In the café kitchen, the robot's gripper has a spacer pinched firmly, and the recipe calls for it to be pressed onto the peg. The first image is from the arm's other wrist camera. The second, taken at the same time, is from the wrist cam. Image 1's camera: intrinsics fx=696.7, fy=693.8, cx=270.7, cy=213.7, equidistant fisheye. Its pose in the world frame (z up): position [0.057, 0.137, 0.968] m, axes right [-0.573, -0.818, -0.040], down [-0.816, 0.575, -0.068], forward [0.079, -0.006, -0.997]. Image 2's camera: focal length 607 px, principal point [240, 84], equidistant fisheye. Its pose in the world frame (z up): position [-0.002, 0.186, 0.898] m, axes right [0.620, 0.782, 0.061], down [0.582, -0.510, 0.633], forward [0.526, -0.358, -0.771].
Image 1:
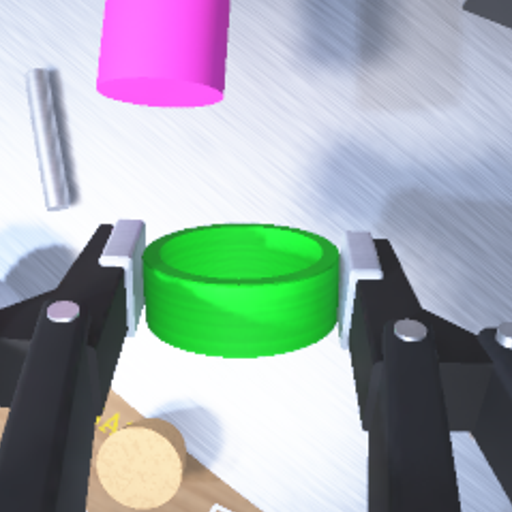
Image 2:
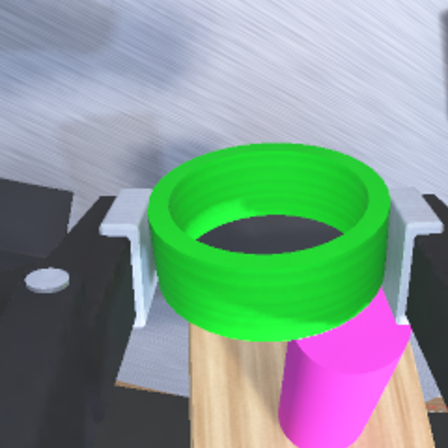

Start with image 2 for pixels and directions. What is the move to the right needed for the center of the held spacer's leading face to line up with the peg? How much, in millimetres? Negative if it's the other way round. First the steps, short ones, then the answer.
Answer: Leading end at [271, 264], peg at [352, 319]
Gap along the axis ≈ 28.7 mm
Pushed straight on, it lands at [266, 345]
Its miss has a component of 79.6 px to the left
Scale that way ≈ 5.14 px/mm
Offset = 79.6 / 5.14 = 15.5 mm
So: 15.5

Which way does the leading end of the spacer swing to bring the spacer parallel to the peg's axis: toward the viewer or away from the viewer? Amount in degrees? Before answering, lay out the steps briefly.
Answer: Leading end at [271, 264]
10 mm back along its center line: [268, 209]
If it were straight, that would be at [273, 225]
The difference has a component of 17.1 px away from the viewer
At about 5.52 px/mm, that's 17.1 / 5.52 = 3.1 mm
Its tail end leans asin(3.1 / 10) = 18° that way, so its leading end points toward the viewer
So: Away, 18°

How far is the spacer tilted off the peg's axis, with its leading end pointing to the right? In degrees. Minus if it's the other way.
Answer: 7

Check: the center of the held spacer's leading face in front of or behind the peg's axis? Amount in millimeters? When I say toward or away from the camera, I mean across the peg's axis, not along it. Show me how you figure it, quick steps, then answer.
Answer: Image 2: leading end at [271, 264], peg at [352, 319]
Image 1: leading end at [240, 249], peg at [159, 93]
Let g be the gap along the axis, d the offset away from image 2's camera, and s the offset to the right in image 2
s ≈ -15.5 mm
In image 2 it looks 4.8 mm out along the axis: 0.5 g + 0.86 d + 0.11 s = 4.8
In image 1 it looks 26.1 mm out along the axis: 0.97 g + 0.23 d - 0.02 s = 26.1
Solving: g = 28.8 mm, d = -9.2 mm
So: In front, 9.2 mm

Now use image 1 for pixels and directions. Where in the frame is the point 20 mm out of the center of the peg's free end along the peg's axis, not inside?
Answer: [152, 198]

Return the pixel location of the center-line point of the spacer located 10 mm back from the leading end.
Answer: [241, 302]

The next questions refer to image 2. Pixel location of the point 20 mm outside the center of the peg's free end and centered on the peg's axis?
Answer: [367, 263]

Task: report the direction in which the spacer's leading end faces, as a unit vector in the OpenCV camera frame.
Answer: [0.06, 0.94, 0.34]

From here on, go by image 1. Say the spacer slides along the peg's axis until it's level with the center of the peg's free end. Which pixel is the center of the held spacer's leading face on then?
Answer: [249, 91]

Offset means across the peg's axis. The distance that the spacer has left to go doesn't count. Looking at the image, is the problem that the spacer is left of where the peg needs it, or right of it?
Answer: It's right of it.
